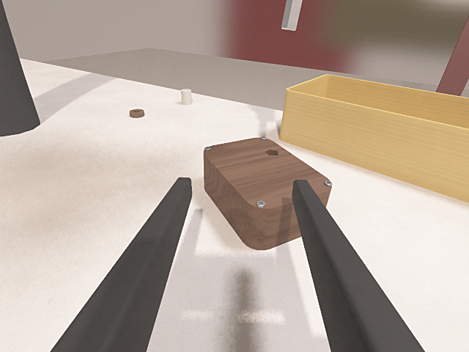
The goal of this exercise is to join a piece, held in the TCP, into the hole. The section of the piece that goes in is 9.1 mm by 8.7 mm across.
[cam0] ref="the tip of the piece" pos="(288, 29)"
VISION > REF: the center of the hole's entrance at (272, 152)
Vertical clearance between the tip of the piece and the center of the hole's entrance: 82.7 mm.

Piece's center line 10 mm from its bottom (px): (292, 10)
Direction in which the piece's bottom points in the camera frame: [-0.13, 0.87, 0.48]
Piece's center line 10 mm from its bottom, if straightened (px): (291, 10)
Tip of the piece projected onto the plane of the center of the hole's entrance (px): (272, 152)
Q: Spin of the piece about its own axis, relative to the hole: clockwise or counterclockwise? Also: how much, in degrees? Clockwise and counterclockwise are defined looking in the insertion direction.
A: Hard to tell from this view: somewhere between 27° clockwise and 4° counterclockwise. I'd look again from closer, or from another side.
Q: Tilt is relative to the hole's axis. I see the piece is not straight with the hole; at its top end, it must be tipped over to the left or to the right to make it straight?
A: It must be tipped to the left.
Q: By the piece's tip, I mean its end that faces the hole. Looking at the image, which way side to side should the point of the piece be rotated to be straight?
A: Right
